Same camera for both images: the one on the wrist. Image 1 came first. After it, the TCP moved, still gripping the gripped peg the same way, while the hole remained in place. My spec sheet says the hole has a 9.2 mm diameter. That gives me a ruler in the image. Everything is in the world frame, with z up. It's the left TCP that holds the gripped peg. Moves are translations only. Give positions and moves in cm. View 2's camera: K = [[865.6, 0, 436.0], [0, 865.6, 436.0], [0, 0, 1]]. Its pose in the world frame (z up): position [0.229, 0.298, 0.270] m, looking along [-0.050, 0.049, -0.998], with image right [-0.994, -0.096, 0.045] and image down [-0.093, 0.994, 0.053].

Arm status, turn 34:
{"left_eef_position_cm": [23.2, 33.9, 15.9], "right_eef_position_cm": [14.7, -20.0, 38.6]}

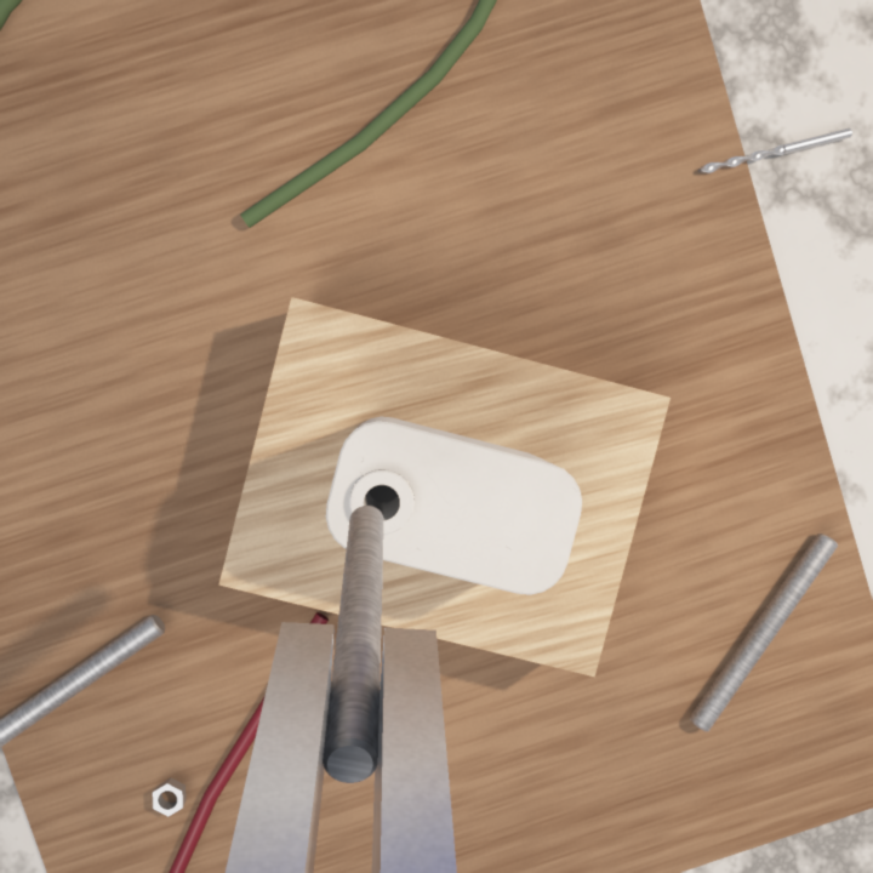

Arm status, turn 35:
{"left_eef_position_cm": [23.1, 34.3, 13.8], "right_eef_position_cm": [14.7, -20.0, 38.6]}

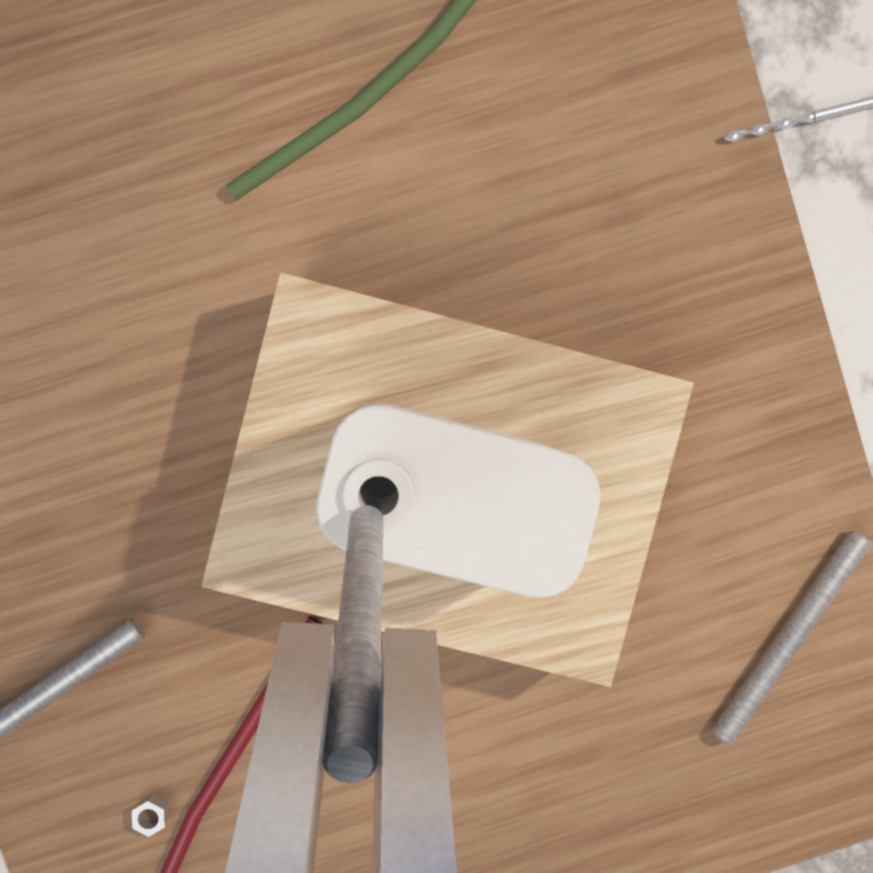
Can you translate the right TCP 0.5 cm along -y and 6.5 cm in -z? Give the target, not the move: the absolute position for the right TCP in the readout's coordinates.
[14.7, -20.5, 32.1]

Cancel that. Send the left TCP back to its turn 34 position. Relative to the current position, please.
[0.1, -0.4, 2.1]
